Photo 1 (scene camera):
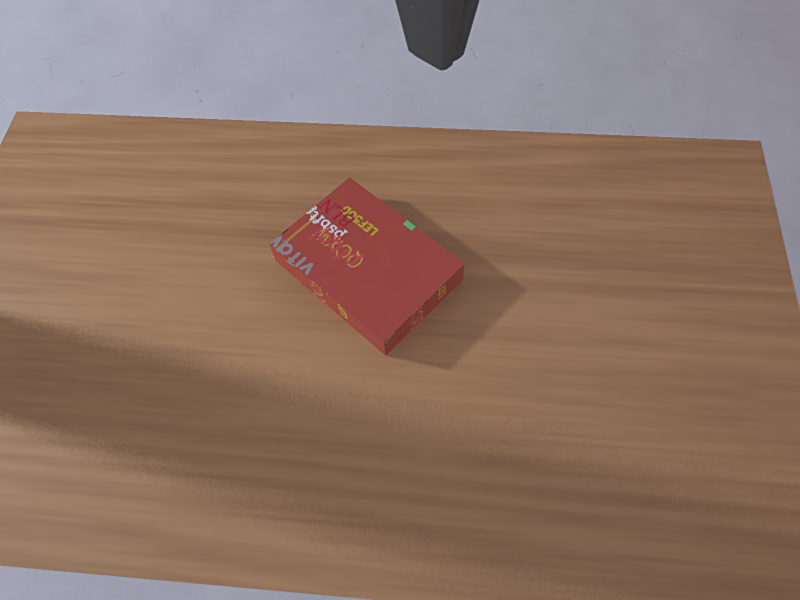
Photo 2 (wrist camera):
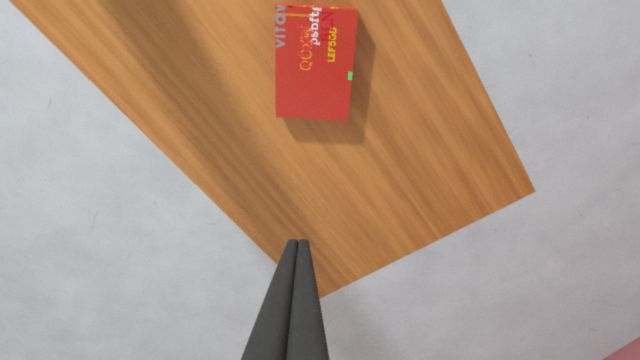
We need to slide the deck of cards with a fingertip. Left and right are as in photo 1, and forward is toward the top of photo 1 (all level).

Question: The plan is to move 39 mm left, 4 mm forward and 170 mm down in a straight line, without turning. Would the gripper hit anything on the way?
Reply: Yes
